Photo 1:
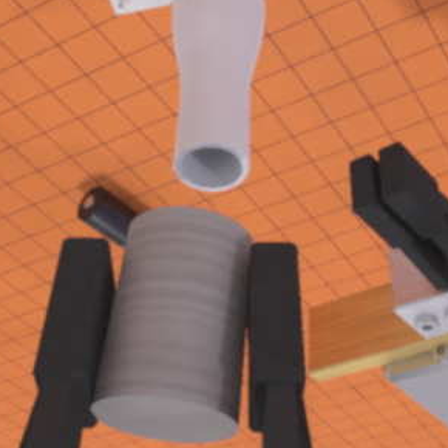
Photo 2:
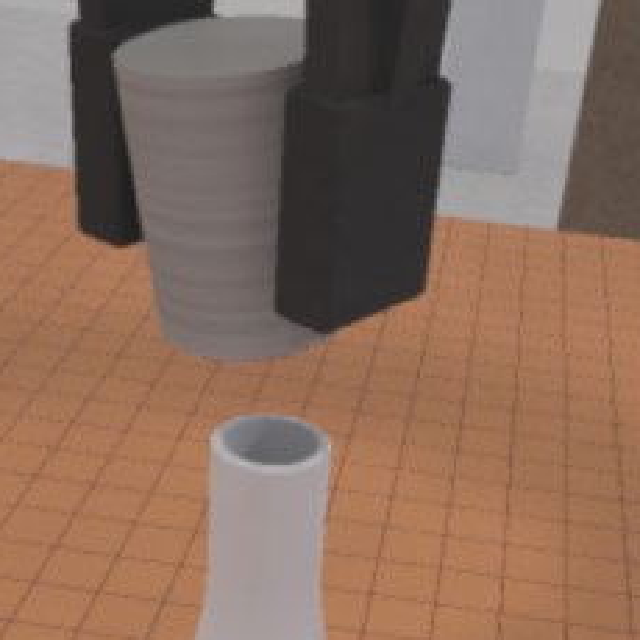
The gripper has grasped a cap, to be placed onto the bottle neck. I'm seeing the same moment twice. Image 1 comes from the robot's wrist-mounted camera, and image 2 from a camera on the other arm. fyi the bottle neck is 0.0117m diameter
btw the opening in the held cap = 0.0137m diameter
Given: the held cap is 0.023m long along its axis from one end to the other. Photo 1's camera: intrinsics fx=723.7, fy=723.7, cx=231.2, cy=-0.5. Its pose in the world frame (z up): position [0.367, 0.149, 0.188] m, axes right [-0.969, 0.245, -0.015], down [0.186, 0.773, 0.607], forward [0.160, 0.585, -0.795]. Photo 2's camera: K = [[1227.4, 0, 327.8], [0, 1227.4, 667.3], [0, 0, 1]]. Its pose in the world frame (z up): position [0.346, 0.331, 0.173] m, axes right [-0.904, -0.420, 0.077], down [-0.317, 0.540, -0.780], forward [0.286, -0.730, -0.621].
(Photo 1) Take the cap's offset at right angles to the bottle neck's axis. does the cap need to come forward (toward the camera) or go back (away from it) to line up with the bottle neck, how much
forward, 1 mm

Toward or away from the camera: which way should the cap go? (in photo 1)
Toward the camera

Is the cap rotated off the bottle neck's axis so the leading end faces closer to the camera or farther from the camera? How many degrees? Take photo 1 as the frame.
closer, 8°

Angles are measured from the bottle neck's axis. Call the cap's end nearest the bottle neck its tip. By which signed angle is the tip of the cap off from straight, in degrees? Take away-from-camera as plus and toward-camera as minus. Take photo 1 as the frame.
-8°
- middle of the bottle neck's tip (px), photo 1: [211, 168]
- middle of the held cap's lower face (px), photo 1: [191, 237]
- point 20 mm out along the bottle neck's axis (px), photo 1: [205, 288]
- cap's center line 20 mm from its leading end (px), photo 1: [168, 390]
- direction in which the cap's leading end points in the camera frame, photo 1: [0.10, -0.70, 0.71]
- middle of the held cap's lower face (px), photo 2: [254, 318]
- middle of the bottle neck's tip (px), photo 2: [271, 440]
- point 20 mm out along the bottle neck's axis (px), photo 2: [282, 237]
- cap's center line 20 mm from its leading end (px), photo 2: [228, 88]
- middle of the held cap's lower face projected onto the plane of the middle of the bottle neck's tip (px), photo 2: [249, 433]
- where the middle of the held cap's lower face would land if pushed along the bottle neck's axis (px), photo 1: [195, 170]

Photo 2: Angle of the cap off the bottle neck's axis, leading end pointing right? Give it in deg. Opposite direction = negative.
8

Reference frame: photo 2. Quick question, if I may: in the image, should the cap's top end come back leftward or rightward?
It should come back 8° rightward.

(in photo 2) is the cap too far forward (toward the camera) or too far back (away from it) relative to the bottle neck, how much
too far back, 1 mm

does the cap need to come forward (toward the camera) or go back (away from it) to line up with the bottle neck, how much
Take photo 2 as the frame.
forward, 1 mm
